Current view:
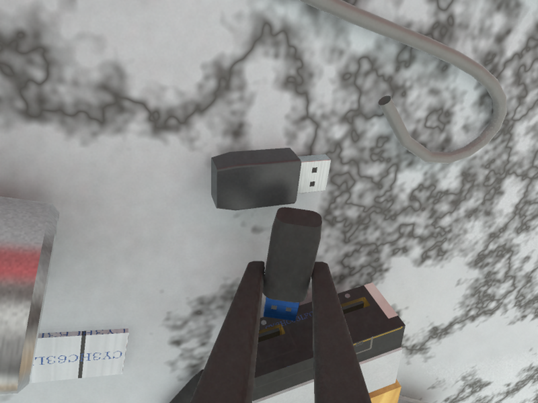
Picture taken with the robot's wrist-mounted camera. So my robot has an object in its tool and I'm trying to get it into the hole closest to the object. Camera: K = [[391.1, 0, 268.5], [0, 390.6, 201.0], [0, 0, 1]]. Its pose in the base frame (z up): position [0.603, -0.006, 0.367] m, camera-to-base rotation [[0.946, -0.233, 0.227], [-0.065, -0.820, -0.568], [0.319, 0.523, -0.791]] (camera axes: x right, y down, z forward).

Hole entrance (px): (268, 333)
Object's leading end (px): (279, 314)
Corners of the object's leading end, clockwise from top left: (263, 307), (295, 312), (295, 321), (262, 317)
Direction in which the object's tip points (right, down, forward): [-0.13, 0.84, 0.52]
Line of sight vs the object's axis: 43°
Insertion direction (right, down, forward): [0.07, 0.82, 0.57]
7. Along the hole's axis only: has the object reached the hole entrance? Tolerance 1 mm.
No
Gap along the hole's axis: 8 mm
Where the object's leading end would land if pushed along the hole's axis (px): (280, 327)
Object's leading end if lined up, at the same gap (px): (266, 320)
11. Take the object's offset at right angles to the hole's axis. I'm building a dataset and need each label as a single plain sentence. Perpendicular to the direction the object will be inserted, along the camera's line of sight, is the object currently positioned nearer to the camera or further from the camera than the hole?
It is positioned further from the camera.
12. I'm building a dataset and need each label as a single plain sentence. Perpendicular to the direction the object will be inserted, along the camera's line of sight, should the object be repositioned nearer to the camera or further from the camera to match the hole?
It should be repositioned nearer to the camera.
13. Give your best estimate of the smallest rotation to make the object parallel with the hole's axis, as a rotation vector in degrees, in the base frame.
[-1, 0, 11]
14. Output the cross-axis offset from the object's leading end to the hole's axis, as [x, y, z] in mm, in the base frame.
[-5.2, 0.0, 0.7]
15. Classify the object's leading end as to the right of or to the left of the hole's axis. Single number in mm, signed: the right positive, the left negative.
5
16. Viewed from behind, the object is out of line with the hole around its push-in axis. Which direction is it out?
Clockwise
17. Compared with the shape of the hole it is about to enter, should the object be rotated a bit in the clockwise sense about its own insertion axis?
No
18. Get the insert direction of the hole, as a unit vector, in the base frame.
[0.00, -1.00, 0.00]
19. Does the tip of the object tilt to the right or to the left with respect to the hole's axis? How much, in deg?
Left, 11°
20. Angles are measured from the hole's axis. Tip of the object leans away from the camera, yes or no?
No
